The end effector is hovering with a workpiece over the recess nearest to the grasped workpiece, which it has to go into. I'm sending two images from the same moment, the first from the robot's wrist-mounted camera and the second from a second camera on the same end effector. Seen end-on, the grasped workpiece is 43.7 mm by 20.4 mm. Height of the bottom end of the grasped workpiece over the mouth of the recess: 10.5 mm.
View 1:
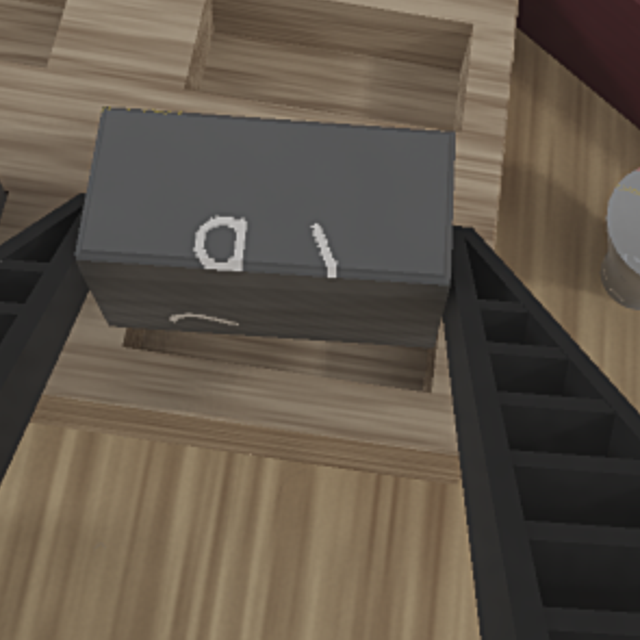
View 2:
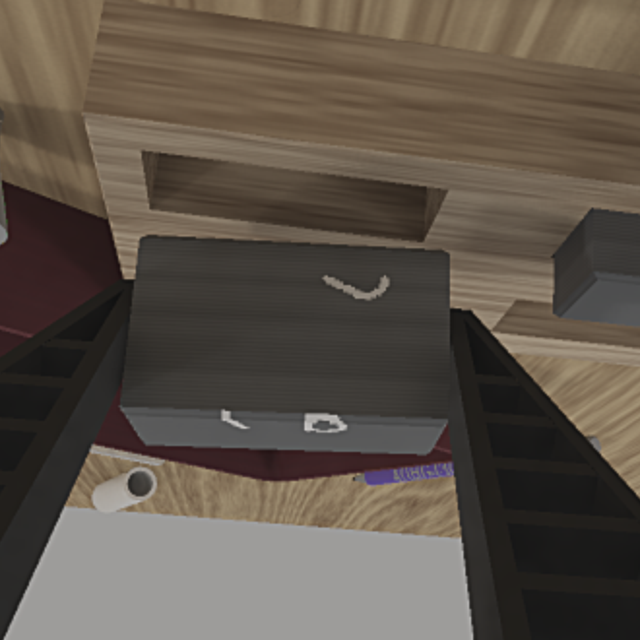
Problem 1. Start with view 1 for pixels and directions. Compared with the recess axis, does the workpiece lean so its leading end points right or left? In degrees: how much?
Right, 2.6°
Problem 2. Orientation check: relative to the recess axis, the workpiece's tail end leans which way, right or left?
Left
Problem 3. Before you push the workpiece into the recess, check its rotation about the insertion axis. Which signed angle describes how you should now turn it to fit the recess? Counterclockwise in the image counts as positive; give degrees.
-4.1°
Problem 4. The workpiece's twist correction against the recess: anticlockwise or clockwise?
The twist correction is clockwise.
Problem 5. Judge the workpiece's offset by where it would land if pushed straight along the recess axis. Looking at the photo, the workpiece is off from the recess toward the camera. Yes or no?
No
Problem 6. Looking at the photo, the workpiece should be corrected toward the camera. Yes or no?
Yes
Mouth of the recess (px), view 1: [289, 301]
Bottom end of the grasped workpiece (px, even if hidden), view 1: [279, 269]
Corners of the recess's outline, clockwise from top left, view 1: [154, 213], [447, 258], [431, 393], [121, 347]
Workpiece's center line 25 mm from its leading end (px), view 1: [271, 193]
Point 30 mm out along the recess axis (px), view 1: [293, 217]
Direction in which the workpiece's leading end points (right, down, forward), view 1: [-0.06, 0.43, 0.90]
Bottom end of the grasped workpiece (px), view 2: [297, 265]
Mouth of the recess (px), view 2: [293, 200]
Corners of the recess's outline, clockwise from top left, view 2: [140, 150], [449, 189], [423, 242], [149, 209]
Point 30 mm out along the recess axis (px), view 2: [272, 389]
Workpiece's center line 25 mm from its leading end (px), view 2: [287, 429]
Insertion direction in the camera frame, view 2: [0.06, -0.93, 0.36]
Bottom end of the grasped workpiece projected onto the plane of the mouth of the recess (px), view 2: [303, 202]
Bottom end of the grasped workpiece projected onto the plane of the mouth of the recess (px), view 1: [279, 296]
